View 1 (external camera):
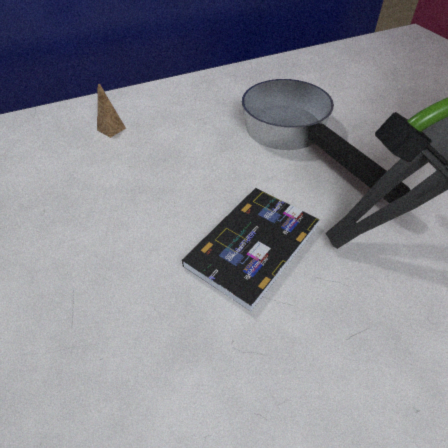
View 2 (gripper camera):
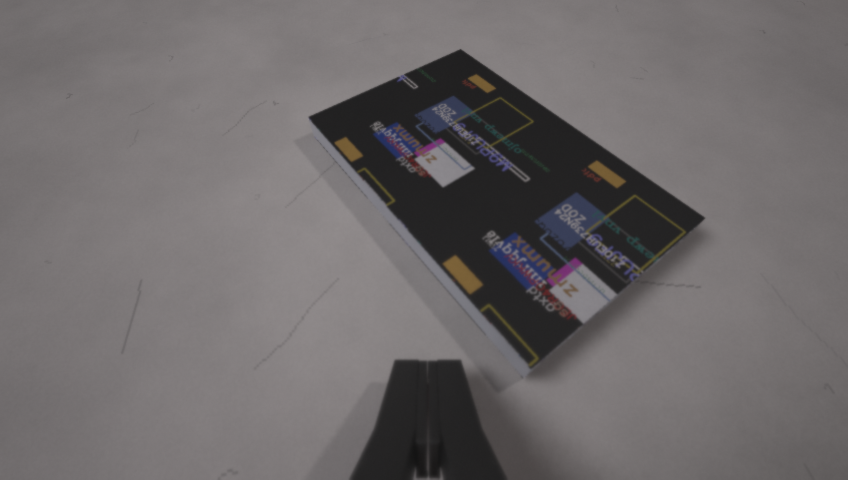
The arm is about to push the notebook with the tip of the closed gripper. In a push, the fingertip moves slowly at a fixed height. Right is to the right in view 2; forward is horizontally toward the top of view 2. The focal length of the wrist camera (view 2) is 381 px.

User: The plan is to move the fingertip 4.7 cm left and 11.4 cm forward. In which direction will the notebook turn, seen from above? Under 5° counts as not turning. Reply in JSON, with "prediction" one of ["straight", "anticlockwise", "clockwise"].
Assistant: {"prediction": "clockwise"}

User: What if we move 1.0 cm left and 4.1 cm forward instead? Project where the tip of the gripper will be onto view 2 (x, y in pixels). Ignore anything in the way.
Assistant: [396, 249]
